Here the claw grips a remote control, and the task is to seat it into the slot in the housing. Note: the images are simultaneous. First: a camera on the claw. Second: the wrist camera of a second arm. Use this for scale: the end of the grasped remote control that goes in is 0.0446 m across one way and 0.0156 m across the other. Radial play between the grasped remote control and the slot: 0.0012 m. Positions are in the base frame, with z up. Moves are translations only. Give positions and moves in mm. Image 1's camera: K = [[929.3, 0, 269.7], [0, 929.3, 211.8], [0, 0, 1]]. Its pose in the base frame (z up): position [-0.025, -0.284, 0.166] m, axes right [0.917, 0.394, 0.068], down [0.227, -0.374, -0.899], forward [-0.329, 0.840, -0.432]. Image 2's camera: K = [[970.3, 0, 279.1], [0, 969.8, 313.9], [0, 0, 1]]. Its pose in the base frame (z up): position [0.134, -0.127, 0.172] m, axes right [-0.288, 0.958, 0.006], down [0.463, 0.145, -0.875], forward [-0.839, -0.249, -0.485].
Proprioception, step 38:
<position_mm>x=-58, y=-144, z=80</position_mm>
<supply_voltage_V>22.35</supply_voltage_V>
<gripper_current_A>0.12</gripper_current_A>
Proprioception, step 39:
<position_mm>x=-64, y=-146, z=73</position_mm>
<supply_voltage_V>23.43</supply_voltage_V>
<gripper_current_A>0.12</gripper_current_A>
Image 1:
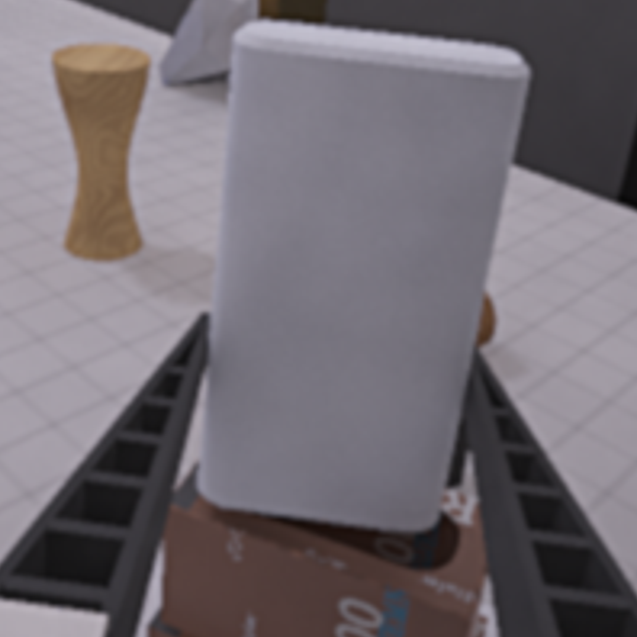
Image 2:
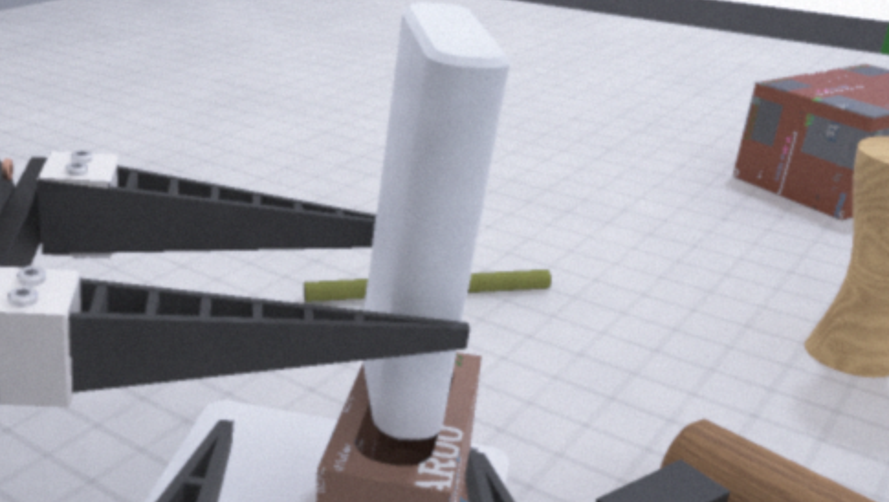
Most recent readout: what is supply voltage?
23.43 V

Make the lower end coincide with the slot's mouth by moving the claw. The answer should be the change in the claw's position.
x=3, y=3, z=-3

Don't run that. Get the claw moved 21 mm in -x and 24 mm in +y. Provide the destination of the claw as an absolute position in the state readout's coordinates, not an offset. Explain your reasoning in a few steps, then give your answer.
Now at x=-64, y=-146, z=73
Move by x=-21, y=24, z=0
x: -64 - 21 = -85
y: -146 + 24 = -122
z: 73 + 0 = 73
Answer: x=-85, y=-122, z=73
